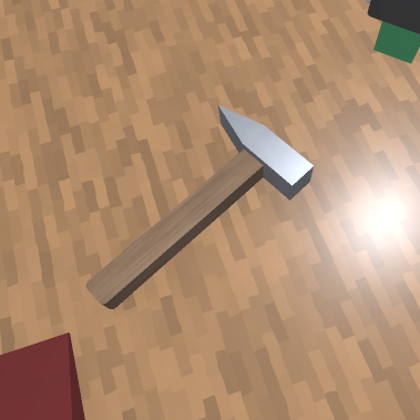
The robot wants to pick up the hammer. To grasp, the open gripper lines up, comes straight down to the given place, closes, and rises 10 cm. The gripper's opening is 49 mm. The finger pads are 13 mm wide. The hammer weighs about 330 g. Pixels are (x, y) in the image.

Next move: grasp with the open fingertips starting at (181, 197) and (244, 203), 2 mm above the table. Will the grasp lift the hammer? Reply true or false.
true
